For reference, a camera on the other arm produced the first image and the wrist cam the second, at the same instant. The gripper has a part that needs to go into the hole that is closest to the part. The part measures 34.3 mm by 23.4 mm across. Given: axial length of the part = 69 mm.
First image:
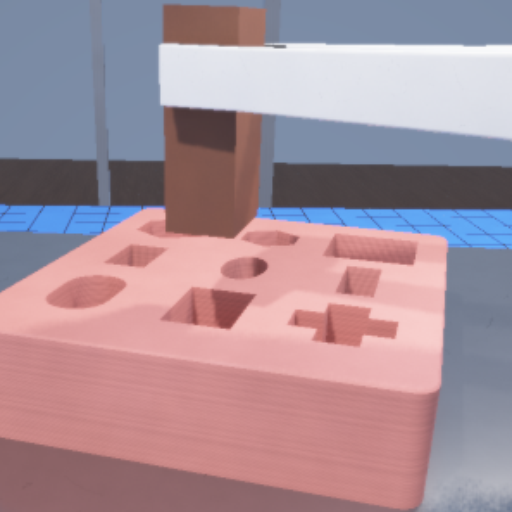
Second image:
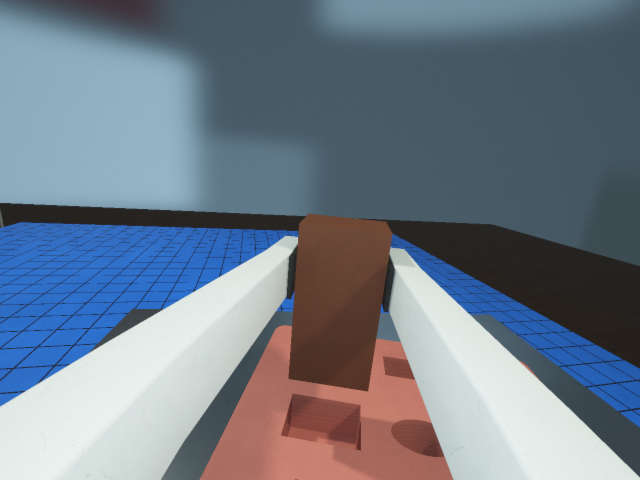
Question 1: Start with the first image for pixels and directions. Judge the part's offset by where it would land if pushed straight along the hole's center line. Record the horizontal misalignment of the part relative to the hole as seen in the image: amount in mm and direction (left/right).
0.9 mm right
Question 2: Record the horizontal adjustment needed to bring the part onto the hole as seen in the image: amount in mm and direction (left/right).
0.9 mm left
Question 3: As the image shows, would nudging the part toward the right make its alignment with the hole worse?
Yes
